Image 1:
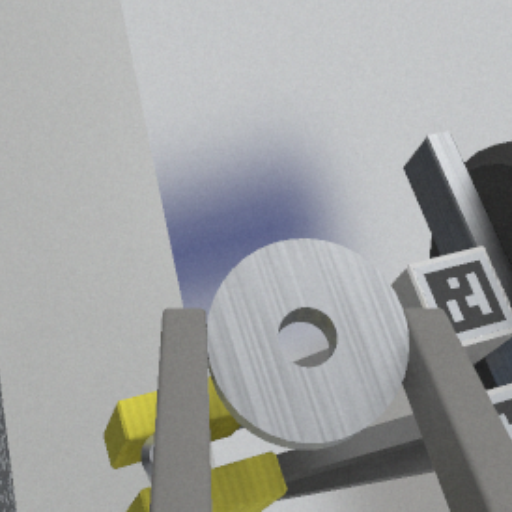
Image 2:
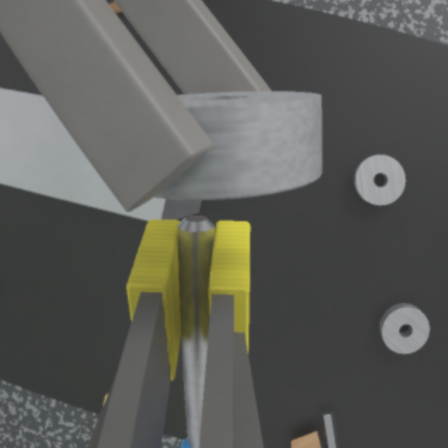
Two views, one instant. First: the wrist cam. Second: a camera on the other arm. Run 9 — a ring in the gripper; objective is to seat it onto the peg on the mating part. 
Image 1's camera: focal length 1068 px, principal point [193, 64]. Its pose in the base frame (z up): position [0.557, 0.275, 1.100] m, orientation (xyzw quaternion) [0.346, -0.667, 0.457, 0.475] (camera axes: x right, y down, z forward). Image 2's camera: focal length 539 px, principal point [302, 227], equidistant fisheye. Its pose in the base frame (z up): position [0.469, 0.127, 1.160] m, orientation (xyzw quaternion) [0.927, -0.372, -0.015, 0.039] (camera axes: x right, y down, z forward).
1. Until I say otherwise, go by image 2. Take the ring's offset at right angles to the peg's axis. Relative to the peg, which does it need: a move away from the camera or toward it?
away
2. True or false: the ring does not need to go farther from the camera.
False
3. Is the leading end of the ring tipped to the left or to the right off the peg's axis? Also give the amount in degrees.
4° right
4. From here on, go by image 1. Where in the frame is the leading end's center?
[301, 350]
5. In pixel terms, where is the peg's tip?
[163, 454]
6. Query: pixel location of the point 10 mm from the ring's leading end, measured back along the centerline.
[306, 338]
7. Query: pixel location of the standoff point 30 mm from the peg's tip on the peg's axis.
[152, 420]
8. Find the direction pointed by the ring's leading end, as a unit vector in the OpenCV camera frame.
[0.01, 0.41, 0.91]
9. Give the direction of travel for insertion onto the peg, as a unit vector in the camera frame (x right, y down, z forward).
[0.02, 0.47, 0.88]
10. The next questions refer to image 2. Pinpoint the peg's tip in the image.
[196, 218]
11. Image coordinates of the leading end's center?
[221, 175]
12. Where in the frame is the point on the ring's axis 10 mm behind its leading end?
[218, 106]
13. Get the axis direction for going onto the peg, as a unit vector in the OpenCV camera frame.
[-0.05, 0.95, 0.31]
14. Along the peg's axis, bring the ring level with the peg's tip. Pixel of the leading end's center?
[220, 267]
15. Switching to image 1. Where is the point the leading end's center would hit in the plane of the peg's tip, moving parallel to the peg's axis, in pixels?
[295, 370]
